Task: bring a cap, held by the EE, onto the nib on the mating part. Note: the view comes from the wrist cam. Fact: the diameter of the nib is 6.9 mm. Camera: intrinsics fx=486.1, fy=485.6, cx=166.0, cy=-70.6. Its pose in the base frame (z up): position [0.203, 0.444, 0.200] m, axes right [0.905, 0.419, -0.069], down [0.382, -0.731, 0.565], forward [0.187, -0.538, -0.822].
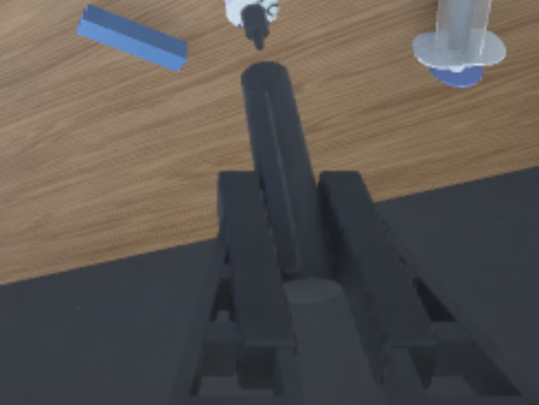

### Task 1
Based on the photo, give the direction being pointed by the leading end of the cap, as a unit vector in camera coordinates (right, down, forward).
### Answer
[0.00, -0.59, 0.81]
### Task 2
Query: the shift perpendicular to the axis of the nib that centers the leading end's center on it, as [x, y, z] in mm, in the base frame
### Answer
[0.9, -0.9, -0.1]
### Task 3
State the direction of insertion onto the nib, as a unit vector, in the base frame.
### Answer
[-0.08, 0.00, -1.00]
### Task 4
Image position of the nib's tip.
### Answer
(259, 47)
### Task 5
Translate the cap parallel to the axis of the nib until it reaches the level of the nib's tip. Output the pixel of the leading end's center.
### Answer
(258, 44)
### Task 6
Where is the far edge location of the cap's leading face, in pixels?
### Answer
(267, 90)
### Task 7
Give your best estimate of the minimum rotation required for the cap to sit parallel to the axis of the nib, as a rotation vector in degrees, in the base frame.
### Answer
[0, 0, 0]
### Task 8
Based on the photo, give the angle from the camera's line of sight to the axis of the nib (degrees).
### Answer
51 degrees
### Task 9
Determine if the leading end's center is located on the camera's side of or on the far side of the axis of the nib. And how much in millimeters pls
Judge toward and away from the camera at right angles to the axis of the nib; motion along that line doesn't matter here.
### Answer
camera's side, 1.3 mm
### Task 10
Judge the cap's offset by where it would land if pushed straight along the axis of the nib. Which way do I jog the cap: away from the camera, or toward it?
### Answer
away
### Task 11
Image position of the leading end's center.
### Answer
(264, 75)
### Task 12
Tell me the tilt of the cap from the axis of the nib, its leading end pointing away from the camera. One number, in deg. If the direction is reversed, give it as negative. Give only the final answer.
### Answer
0
